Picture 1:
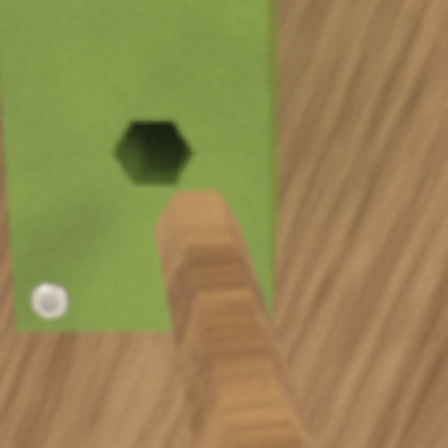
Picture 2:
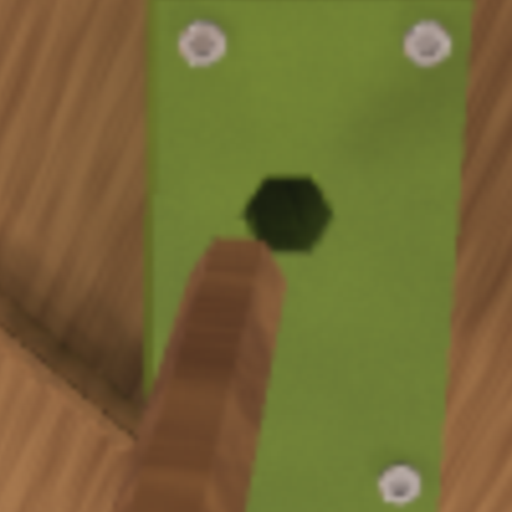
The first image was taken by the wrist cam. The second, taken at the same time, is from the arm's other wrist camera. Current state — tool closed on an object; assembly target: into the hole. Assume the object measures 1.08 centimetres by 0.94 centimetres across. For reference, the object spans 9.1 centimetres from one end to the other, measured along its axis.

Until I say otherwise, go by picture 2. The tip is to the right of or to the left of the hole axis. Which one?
left

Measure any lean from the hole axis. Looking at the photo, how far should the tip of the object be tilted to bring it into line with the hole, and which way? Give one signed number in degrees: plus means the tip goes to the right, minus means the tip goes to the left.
-10.7°

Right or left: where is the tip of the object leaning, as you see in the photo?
right

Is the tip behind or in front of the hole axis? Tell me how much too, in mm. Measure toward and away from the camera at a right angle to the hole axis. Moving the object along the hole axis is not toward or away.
in front, 3.2 mm

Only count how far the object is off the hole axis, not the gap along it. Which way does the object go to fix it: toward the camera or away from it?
Away from the camera, 3.2 mm.
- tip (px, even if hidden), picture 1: x=196, y=223
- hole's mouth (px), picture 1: x=152, y=154
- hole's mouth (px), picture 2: x=288, y=215
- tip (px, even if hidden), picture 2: x=238, y=276
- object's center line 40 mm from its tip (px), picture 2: x=189, y=466
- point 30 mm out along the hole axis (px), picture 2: x=322, y=322
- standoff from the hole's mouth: 20.6 mm
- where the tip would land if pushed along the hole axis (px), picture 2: x=224, y=207
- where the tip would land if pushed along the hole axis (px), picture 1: x=209, y=162
